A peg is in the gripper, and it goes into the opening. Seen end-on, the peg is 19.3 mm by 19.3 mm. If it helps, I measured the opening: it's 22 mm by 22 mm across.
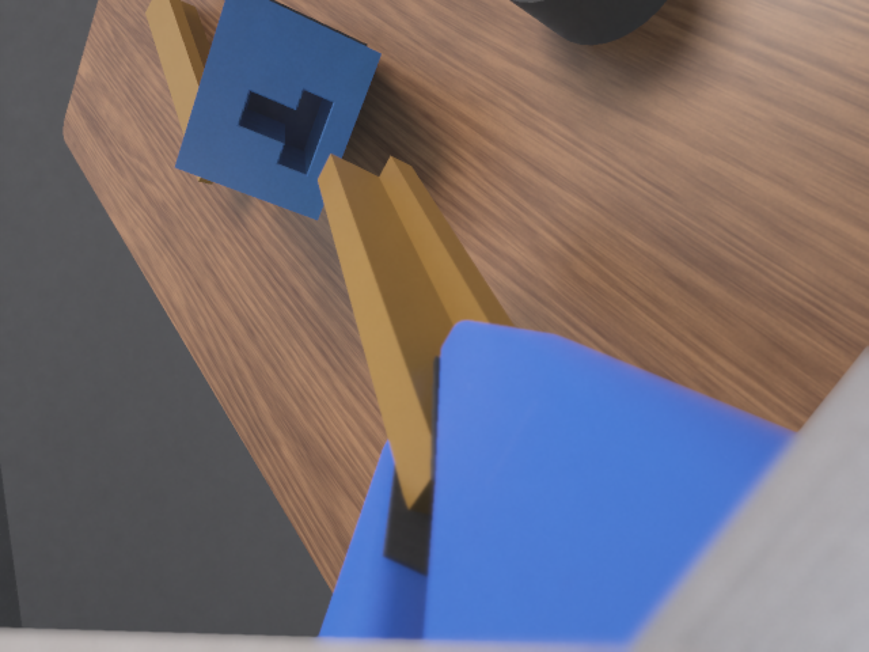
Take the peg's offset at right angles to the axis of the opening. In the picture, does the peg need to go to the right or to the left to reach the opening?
It needs to go to the left.
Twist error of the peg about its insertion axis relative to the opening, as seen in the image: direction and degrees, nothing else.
clockwise 5.0°
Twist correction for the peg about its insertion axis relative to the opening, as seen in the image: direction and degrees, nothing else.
counterclockwise 5.0°
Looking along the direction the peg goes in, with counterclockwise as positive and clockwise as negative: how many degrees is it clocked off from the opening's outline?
-5.0°
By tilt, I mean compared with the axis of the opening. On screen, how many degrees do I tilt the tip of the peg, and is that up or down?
7.6°, down
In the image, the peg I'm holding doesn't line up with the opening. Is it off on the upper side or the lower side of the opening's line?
lower
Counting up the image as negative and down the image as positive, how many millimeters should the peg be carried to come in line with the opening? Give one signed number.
-10 mm
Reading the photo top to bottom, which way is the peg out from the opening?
Toward the bottom
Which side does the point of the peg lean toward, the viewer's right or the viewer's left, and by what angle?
The viewer's left, 2.5°
